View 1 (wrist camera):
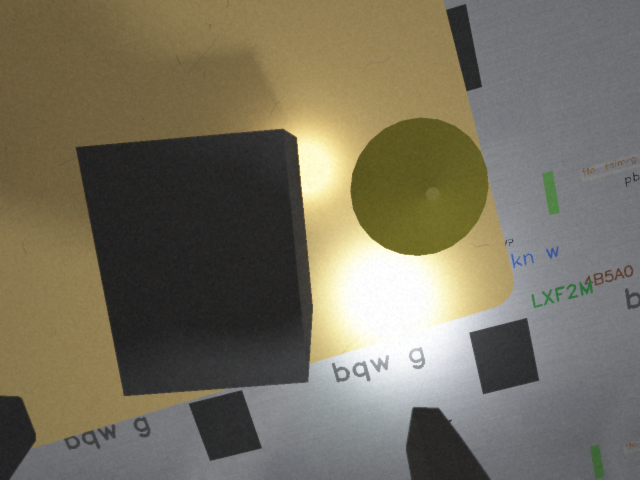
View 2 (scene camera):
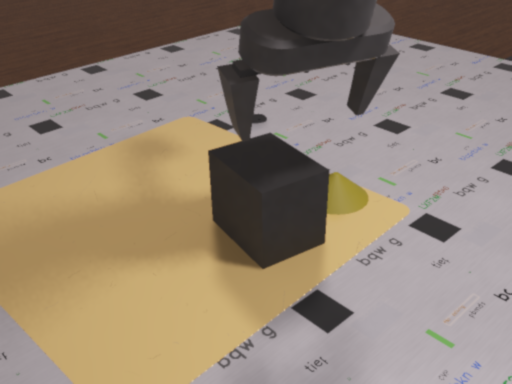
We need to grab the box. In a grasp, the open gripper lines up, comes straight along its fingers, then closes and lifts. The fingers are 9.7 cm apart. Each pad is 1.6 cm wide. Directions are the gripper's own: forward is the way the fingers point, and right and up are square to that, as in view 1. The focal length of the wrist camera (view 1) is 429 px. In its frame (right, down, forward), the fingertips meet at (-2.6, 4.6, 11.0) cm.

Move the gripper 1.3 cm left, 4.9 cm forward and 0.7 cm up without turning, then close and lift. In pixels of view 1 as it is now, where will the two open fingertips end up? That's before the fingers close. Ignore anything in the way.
(75, 288) and (351, 295)

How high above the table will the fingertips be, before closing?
7.2 cm

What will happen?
It's held firmly, and lifts cleanly.
